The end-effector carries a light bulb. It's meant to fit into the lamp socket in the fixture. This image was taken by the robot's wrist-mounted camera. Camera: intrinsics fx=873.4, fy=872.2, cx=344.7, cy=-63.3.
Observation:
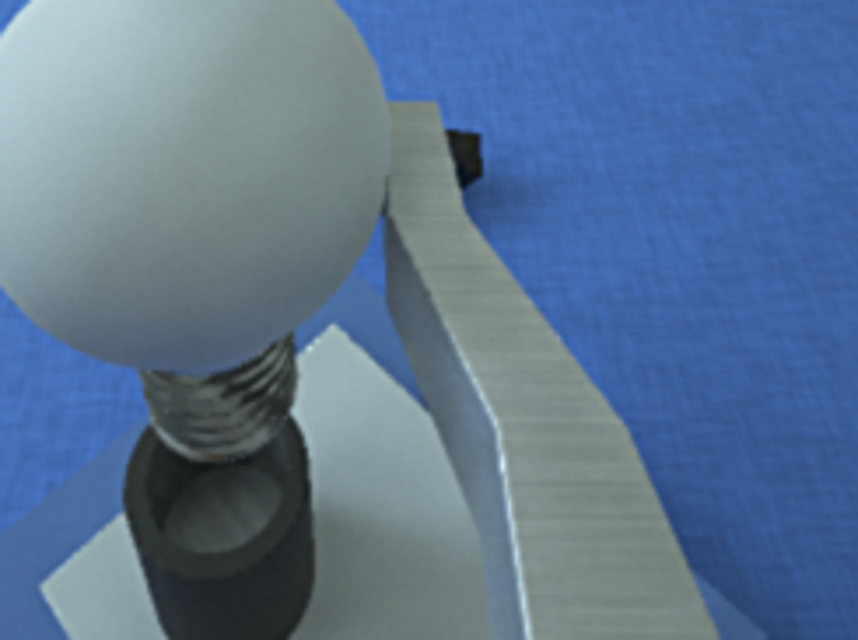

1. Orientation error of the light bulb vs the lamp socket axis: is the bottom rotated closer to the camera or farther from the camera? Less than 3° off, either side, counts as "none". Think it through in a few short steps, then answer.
If it were straight, the light bulb would be seen about 30° from end-on
It's seen about 31° from end-on
Its back end leans 31 - 30 = 1° farther from the camera, so its bottom points closer to the camera
Answer: none
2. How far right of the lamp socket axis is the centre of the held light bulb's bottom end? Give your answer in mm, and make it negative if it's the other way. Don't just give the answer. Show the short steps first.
Bottom at (223, 387), lamp socket at (217, 472)
Gap along the axis ≈ 33.6 mm
Pushed straight in, it lands at (238, 483)
Its miss has a component of 19.2 px right
Scale that way ≈ 5.4 px/mm
Offset = 19.2 / 5.4 = 3.6 mm
Answer: 3.6
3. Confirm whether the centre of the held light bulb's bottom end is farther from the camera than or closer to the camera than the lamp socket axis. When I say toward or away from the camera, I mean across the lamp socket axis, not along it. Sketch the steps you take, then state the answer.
Bottom at (223, 387), lamp socket at (217, 472)
Gap along the axis ≈ 33.6 mm
Pushed straight in, it lands at (238, 483)
Its miss has a component of 16.9 px closer to the camera
Scale that way ≈ 5.41 px/mm
Offset = 16.9 / 5.41 = 3.1 mm
Answer: closer
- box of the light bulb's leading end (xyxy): [153, 324, 292, 459]
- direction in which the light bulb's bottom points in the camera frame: [0.01, 0.84, 0.54]
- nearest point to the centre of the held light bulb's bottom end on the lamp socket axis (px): (199, 376)
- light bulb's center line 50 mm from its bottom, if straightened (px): (193, 189)
